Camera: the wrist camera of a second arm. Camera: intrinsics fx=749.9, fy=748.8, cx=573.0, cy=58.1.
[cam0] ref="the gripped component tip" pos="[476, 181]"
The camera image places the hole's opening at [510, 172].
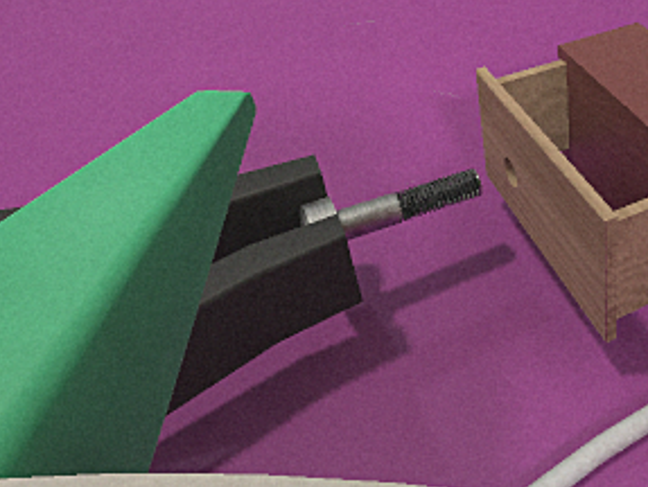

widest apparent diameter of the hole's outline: 32 px
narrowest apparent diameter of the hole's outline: 9 px
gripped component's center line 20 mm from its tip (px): [402, 205]
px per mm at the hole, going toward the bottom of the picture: 3.8
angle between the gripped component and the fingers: 4°
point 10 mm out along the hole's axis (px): [475, 184]
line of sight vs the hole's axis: 73°
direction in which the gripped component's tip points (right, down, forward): [0.87, -0.23, 0.44]
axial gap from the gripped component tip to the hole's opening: 9.4 mm
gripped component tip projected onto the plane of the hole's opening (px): [508, 170]
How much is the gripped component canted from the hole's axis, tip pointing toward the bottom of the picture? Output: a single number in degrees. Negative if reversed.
1
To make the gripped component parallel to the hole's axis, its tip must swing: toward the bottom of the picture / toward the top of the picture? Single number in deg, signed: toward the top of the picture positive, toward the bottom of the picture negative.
1
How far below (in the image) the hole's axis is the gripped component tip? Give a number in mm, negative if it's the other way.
-0.6
